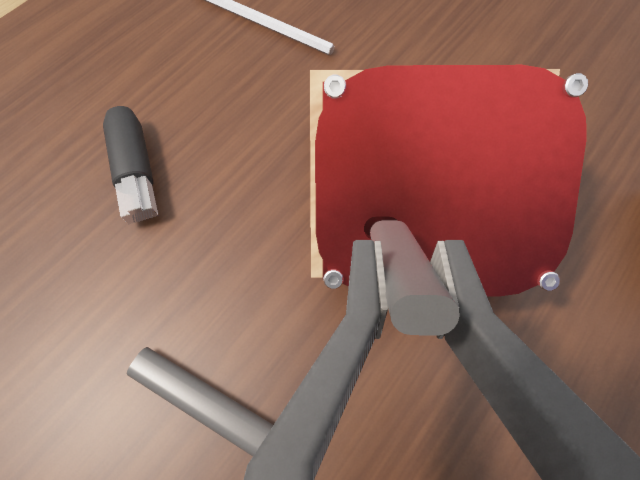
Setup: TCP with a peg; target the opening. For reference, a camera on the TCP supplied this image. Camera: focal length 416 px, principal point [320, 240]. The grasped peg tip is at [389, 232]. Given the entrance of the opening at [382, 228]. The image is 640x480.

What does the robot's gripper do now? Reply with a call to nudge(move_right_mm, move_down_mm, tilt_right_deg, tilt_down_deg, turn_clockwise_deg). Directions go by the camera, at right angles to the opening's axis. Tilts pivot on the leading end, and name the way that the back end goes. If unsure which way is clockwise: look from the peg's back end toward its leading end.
nudge(-0.9, 0.7, 2, -2, 0)
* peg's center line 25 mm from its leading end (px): [401, 261]
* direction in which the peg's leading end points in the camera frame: [0.05, -0.27, 0.96]
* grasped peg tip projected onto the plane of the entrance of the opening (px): [385, 226]
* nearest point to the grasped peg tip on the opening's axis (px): [386, 235]
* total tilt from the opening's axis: 2°
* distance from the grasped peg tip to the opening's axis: 1.2 mm
